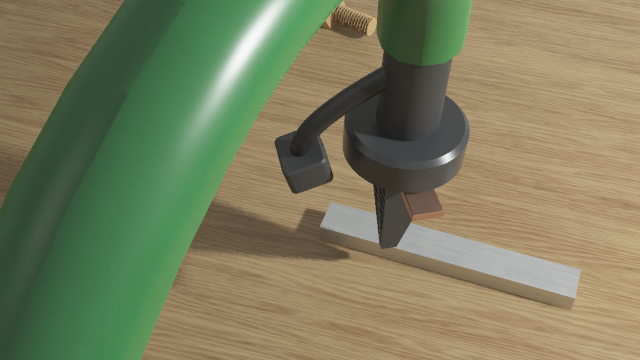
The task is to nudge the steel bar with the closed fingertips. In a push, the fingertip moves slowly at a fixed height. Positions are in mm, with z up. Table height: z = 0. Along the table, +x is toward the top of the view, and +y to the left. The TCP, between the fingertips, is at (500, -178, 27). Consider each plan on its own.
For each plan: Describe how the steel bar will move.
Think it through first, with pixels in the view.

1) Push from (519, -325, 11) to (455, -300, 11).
Center of mass: (446, 253)
Path: (567, 239) to (550, 305)
Looking along the push, its line passes 87 mm left of the center of mass.
Pushing on the left turns it clockwise.
Answer: It slides, and turns clockwise by about 20° (seen from above).

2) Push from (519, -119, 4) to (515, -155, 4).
Center of mass: (446, 253)
Path: (312, 243) to (356, 247)
The line of the push goes through the center of mass.
That leaves almost no lever to turn it.
Answer: It slides along with almost no turn.

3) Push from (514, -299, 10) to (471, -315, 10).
Center of mass: (446, 253)
Path: (537, 244) to (566, 288)
Looking along the push, its line passes 71 mm left of the center of mass.
Pushing on the left turns it clockwise.
Answer: It slides, and turns clockwise by about 10° (seen from above).

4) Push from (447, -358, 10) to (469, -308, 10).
Center of mass: (446, 253)
Path: (629, 315) to (558, 290)
Looking along the push, its line passes 1 mm left of the center of mass.
That leaves almost no lever to turn it.
Answer: It slides along with almost no turn.

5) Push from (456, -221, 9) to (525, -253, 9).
Center of mass: (446, 253)
Path: (446, 305) to (477, 235)
Looking along the push, its line passes 16 mm right of the center of mass.
Pushing on the right turns it counterclockwise.
Answer: It slides, and turns counterclockwise by about 25° (seen from above).

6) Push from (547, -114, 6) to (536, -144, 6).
Center of mass: (446, 253)
Path: (306, 216) to (343, 226)
The line of the push goes through the center of mass.
That leaves almost no lever to turn it.
Answer: It slides along with almost no turn.

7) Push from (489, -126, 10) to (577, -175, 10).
Center of mass: (446, 253)
Path: (321, 269) to (378, 185)
Looking along the push, its line passes 79 mm left of the center of mass.
Pushing on the left turns it clockwise.
Answer: It slides, and turns clockwise by about 30° (seen from above).

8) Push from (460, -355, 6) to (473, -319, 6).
Center of mass: (446, 253)
Path: (620, 303) to (569, 289)
The line of the push goes through the center of mass.
That leaves almost no lever to turn it.
Answer: It slides along with almost no turn.
